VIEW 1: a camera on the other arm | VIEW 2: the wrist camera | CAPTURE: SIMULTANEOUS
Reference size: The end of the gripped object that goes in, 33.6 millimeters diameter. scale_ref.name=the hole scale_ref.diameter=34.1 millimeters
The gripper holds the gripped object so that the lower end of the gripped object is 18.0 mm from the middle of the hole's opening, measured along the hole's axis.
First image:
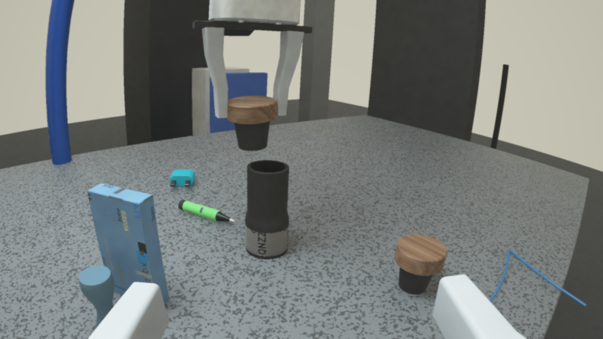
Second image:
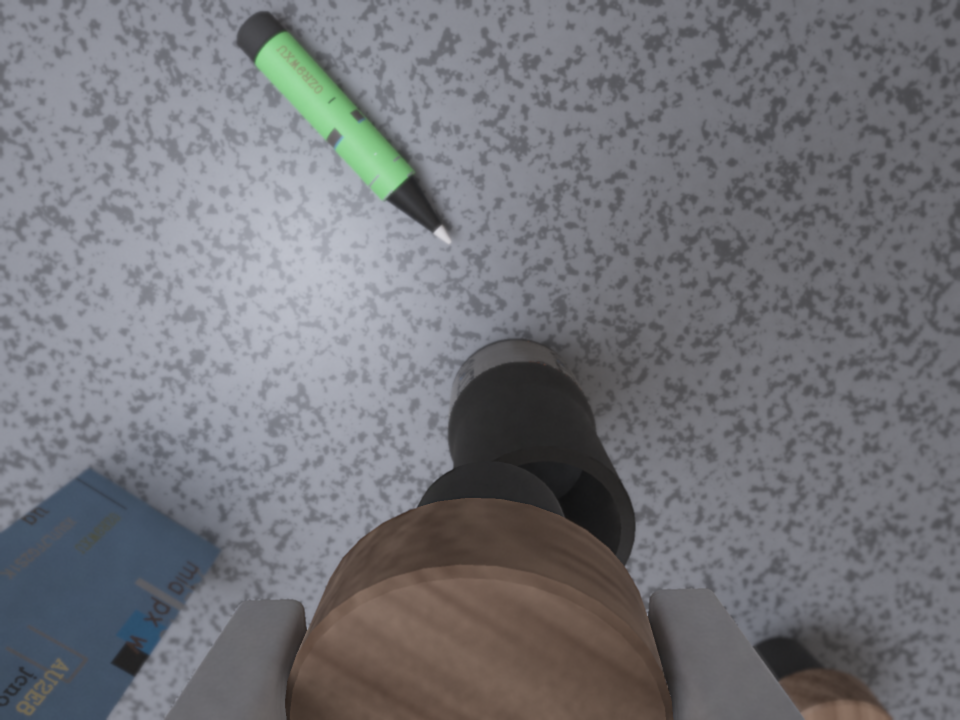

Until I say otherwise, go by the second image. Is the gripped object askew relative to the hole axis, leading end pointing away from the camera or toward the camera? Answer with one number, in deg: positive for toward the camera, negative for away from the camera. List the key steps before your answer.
If it were straight, the gripped object would be seen about 30° from end-on
It's seen about 33° from end-on
Its back end leans 33 - 30 = 3° away from the camera, so its leading end points toward the camera
Answer: 3
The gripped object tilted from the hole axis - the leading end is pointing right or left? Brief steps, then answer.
Leading end at (489, 528)
30 mm back along its center line: (481, 647)
If it were straight, that would be at (496, 636)
The difference has a component of 16.0 px left
At about 7.09 px/mm, that's 16.0 / 7.09 = 2.3 mm
Its back end leans asin(2.3 / 30) = 4° that way, so its leading end points right
Answer: Right
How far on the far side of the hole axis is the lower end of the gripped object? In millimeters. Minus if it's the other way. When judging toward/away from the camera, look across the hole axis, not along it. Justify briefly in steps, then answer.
The second image: leading end at (489, 528), hole at (543, 533)
The first image: leading end at (252, 146), hole at (268, 166)
Let g be the gap along the axis, d the offset away from the second image's camera, and s the offset to the right in the second image
s ≈ -10.4 mm
In the second image it looks -2.9 mm out along the axis: 0.51 g + 0.86 d + 0.06 s = -2.9
In the first image it looks 19.3 mm out along the axis: 0.95 g - 0.29 d + 0.15 s = 19.3
Solving: g = 17.9 mm, d = -13.3 mm
Answer: -13.3
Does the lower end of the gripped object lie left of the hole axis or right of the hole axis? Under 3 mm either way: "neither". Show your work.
Leading end at (489, 528), hole at (543, 533)
Gap along the axis ≈ 18.0 mm
Pushed straight in, it lands at (486, 485)
Its miss has a component of 48.6 px left
Scale that way ≈ 4.66 px/mm
Offset = 48.6 / 4.66 = 10.4 mm
Answer: Left
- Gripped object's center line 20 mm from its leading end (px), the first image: (252, 126)
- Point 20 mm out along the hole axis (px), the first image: (268, 146)
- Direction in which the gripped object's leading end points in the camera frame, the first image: [-0.02, 0.91, 0.40]
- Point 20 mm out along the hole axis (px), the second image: (554, 589)
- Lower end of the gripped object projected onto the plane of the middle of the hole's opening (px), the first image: (252, 163)
